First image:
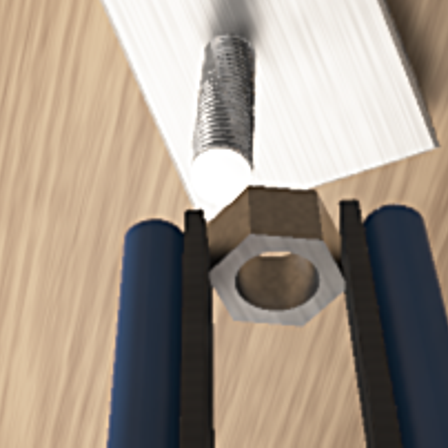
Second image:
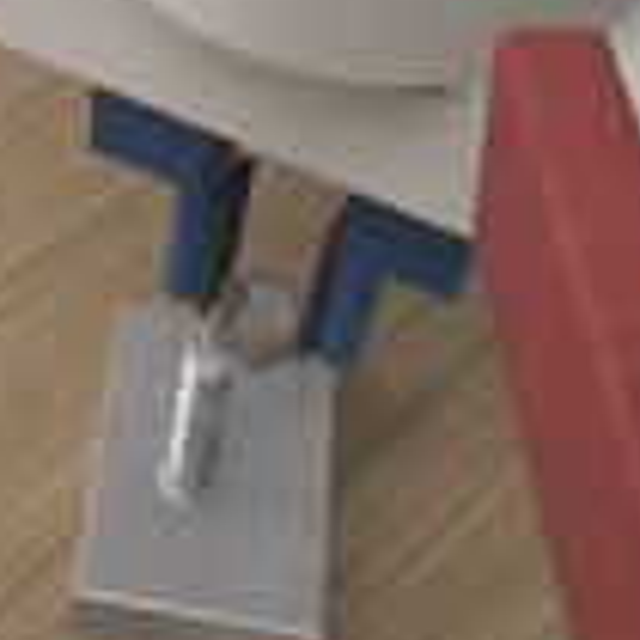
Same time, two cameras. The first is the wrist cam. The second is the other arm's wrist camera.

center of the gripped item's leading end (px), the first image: [273, 228]
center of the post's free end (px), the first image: [221, 176]
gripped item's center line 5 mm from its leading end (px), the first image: [276, 266]
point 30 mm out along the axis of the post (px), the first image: [208, 373]
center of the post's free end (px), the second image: [212, 354]
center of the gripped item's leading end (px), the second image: [256, 332]
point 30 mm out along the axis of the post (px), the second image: [244, 210]
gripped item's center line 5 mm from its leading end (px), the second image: [260, 314]
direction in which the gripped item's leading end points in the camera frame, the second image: [-0.05, 0.63, 0.77]
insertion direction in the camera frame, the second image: [-0.11, 0.78, 0.61]
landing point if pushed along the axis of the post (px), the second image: [247, 372]
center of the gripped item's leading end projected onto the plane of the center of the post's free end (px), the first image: [272, 180]
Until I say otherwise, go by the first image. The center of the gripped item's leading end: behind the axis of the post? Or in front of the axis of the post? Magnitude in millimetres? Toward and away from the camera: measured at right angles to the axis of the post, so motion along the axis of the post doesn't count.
0 mm
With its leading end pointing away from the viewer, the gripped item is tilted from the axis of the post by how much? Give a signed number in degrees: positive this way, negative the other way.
-13
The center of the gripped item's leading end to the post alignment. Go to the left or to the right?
left
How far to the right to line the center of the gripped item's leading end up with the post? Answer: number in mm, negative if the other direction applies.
-6
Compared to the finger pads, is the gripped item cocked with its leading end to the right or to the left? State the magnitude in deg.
0°
